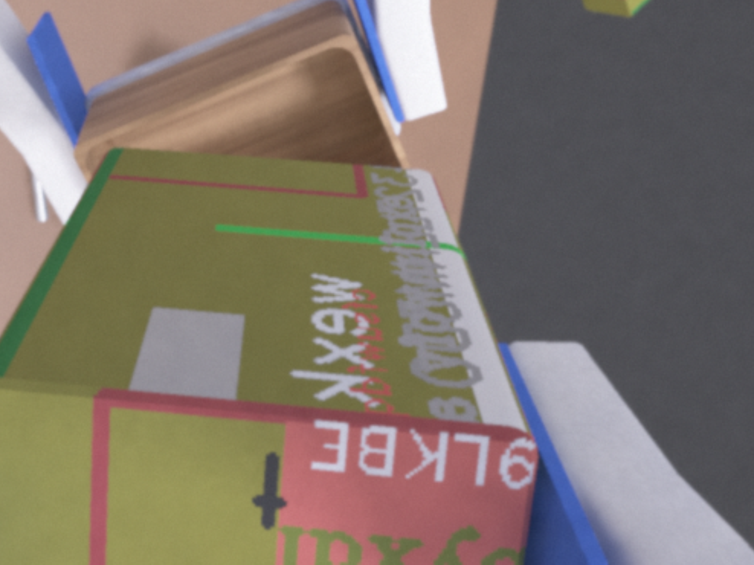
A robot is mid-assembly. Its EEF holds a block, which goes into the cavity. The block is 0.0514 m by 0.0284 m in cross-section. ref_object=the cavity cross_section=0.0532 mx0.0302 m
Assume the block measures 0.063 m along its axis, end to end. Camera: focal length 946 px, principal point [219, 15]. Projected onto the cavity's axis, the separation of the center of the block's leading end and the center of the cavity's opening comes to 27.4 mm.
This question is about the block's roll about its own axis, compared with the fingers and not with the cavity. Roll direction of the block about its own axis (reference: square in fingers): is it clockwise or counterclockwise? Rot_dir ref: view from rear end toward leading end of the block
clockwise

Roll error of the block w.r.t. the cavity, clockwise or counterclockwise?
clockwise

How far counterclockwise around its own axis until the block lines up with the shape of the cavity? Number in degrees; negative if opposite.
27

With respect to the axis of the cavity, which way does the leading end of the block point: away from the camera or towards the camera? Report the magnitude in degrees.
5° away

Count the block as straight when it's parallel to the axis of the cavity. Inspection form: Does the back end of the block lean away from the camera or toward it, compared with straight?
The back end leans 5° toward the camera.

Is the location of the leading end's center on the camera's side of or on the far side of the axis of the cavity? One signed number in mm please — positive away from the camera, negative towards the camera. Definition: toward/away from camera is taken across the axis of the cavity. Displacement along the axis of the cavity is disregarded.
-0.1

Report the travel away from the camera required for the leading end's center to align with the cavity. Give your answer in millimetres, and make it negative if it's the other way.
0.1

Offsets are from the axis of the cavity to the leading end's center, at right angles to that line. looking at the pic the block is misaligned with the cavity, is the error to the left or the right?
to the right

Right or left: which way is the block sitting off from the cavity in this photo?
right

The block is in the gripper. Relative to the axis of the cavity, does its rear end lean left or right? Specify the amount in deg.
4° left

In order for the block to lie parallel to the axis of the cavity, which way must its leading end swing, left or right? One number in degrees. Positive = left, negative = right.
4
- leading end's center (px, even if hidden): [263, 242]
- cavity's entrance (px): [244, 167]
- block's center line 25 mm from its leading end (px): [256, 326]
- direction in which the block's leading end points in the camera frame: [0.08, -0.20, 0.98]
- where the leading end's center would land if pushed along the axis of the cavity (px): [257, 165]
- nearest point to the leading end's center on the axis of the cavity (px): [247, 244]
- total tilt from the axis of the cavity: 6°
